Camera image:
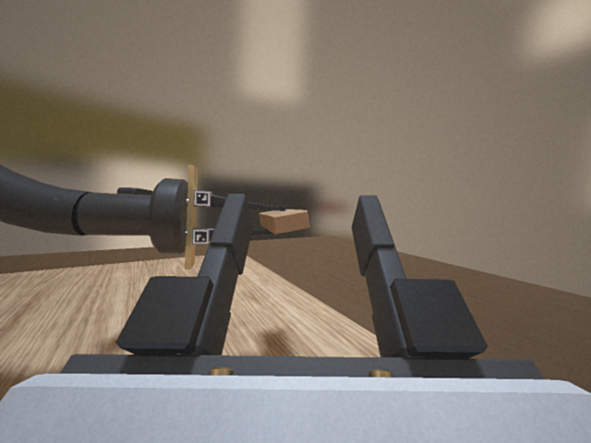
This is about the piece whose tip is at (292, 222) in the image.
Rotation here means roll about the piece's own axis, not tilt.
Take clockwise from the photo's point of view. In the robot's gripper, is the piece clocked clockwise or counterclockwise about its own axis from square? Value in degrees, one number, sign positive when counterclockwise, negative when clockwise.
12
